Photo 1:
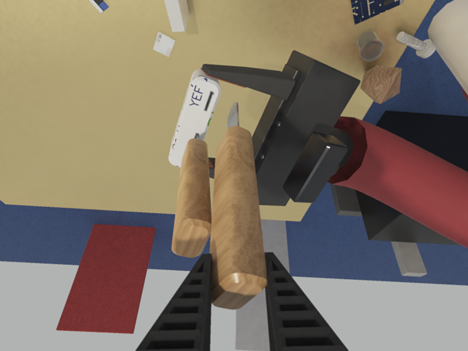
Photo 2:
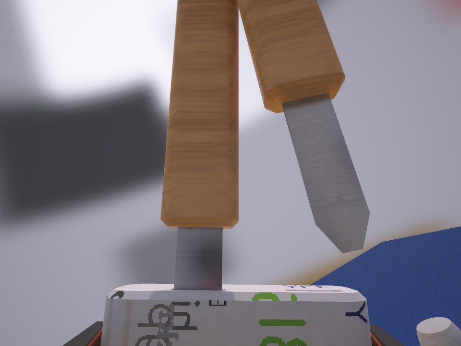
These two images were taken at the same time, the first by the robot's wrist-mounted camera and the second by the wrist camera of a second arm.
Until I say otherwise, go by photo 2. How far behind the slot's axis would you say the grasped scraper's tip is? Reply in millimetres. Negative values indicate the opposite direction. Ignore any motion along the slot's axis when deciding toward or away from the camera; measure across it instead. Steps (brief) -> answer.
Photo 2: leading end at x=352, y=251, slot at x=314, y=290
Photo 1: leading end at x=232, y=105, slot at x=208, y=101
Let g be the gap along the axis, d the offset away from photo 2's camera, and s the offset to the right in photo 2
s ≈ 10.3 mm
In photo 2 it looks 9.2 mm out along the axis: 0.99 g + 0.11 d - 0.01 s = 9.2
In photo 1 it looks 15.7 mm across the axis (right is positive): -0.73 d + 0.68 s = 15.7
Solving: g = 10.7 mm, d = -11.9 mm
=> -11.9
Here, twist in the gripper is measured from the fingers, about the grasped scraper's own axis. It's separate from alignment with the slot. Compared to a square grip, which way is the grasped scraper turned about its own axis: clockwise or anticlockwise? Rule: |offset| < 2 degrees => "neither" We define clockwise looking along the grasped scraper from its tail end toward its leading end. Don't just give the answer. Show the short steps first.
Across its leading end, its midline runs from x=342, y=253 to x=362, y=249
Square in the fingers, that would run from x=345, y=252 to x=359, y=249
So it's rolled about 28° clockwise
=> Clockwise
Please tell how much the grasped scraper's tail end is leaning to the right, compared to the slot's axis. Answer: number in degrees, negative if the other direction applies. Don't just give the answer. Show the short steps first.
Leading end at x=352, y=251
50 mm back along its center line: x=299, y=80
If it were straight, that would be at x=332, y=74
The difference has a component of 34.3 px to the left
At about 3.58 px/mm, that's 34.3 / 3.58 = 9.6 mm
Its tail end leans asin(9.6 / 50) = 11° that way, so its leading end points to the right
=> -11
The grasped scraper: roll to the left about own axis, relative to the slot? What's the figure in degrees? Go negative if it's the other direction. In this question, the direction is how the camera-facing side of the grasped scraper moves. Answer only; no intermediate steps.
+4
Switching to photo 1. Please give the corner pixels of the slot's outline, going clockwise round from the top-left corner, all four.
x=210, y=91, x=213, y=92, x=207, y=111, x=204, y=110
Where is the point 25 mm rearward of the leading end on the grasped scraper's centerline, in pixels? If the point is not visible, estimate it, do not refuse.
x=232, y=124
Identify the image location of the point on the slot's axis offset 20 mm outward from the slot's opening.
x=209, y=110
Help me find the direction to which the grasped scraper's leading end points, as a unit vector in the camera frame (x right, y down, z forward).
[-0.01, -0.67, 0.74]
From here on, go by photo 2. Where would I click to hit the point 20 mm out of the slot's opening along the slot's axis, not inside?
x=309, y=219
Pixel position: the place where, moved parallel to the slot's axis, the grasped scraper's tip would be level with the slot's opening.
x=357, y=298
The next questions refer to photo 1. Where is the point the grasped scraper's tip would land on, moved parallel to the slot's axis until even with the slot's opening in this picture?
x=231, y=100
